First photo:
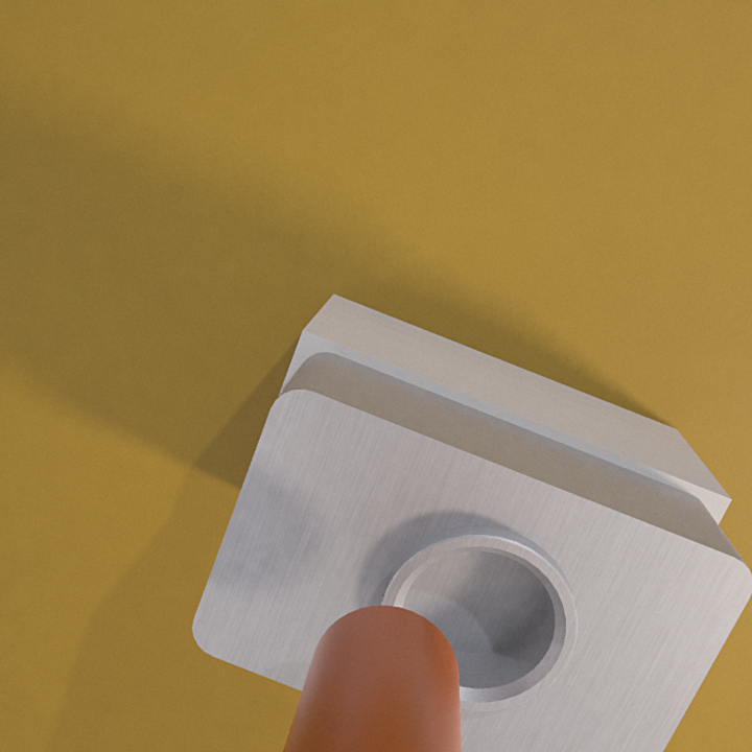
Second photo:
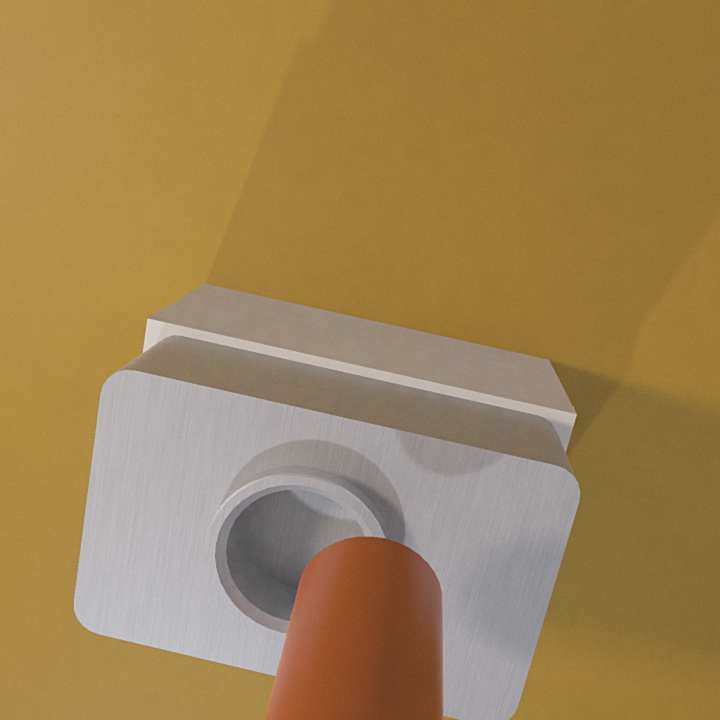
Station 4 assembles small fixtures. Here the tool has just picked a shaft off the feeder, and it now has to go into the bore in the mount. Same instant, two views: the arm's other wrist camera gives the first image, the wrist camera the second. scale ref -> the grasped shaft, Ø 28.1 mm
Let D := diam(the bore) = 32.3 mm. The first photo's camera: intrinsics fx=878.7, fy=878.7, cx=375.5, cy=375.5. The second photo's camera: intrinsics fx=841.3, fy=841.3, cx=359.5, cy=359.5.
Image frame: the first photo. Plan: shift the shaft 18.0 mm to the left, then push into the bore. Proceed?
No. That move goes the wrong way. Tilt the shaft's rear end 6 deg further from the camera, pivoting on its tip. Shift the shaft 18.0 mm to the right. Then guide it straight in.
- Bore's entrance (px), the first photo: [477, 626]
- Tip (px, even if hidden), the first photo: [385, 671]
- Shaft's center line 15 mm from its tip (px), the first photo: [379, 711]
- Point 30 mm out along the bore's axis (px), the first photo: [481, 715]
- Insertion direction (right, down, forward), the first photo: [0.09, -0.25, 0.96]
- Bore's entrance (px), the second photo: [296, 561]
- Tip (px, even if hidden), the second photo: [370, 592]
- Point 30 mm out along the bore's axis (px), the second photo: [269, 639]
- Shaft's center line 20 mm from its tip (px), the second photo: [362, 662]
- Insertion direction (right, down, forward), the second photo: [0.09, -0.25, 0.96]
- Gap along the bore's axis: 17.4 mm
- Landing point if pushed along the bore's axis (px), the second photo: [376, 551]
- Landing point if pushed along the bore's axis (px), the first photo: [391, 624]
